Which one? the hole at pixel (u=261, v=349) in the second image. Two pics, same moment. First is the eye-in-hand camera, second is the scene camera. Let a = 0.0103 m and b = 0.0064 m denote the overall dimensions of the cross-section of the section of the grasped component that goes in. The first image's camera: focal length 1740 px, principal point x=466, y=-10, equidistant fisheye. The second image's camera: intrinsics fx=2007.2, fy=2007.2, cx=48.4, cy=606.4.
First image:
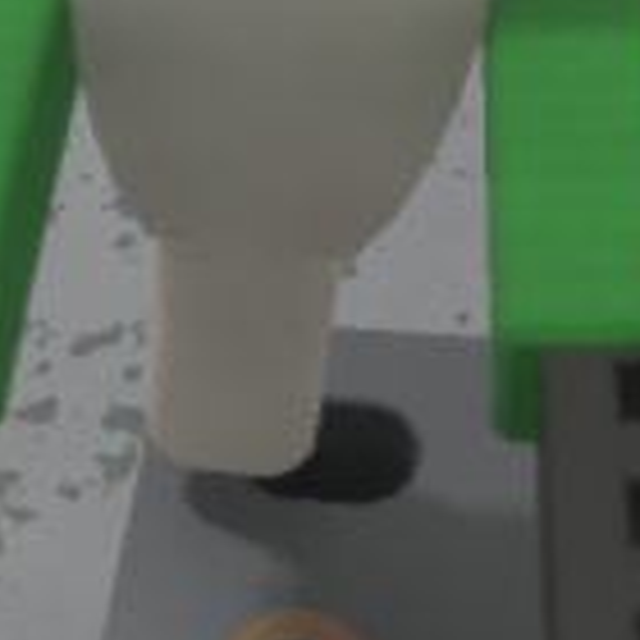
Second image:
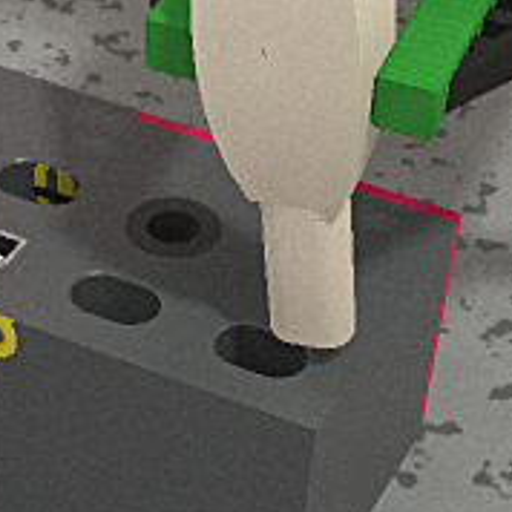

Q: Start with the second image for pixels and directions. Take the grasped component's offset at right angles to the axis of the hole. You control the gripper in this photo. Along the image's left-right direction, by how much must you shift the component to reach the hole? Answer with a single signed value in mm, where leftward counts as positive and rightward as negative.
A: +5.9 mm
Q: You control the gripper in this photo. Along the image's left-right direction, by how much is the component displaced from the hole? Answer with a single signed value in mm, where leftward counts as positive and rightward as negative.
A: -5.9 mm
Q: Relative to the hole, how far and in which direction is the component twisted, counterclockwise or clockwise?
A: It's twisted 4° counterclockwise.
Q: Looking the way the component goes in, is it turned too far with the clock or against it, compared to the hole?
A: Against it
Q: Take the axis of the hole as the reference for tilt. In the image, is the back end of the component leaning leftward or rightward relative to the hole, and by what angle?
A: Leftward, 9°
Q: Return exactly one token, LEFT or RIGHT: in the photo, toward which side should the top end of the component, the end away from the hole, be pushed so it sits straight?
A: RIGHT
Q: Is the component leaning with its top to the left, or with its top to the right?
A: Top to the left
